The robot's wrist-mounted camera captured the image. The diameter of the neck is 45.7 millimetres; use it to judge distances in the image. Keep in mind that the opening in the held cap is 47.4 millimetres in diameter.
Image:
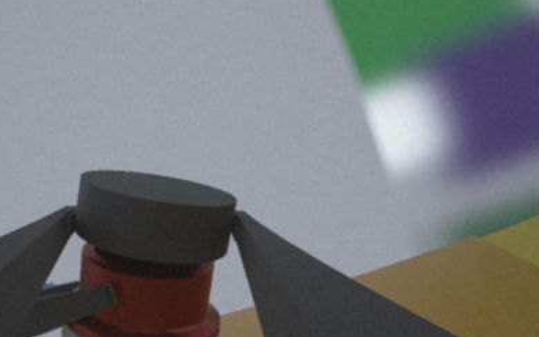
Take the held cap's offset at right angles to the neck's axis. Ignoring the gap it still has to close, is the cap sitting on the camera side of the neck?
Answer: Yes
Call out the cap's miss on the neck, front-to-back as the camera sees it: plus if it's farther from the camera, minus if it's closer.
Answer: -6 mm
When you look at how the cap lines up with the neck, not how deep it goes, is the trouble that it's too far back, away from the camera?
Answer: No
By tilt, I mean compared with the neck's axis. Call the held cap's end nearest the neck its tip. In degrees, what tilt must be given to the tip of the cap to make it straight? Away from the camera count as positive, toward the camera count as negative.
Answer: +2°
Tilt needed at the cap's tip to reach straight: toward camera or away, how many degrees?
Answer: Away, 2°
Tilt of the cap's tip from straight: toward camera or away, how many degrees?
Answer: Toward, 2°
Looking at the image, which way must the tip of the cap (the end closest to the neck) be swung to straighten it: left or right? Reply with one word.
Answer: right
